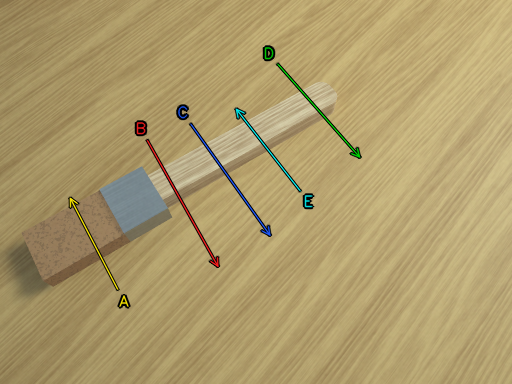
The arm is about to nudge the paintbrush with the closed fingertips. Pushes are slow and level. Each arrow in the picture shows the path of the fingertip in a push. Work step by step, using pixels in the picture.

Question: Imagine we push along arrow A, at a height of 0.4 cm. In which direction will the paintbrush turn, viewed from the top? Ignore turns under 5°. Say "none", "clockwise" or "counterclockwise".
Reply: Center of mass: [177, 180]
Path: [117, 289] to [70, 198]
Looking along the push, its line passes 5.6 cm left of the center of mass.
Pushing on the left turns it clockwise.
Answer: clockwise
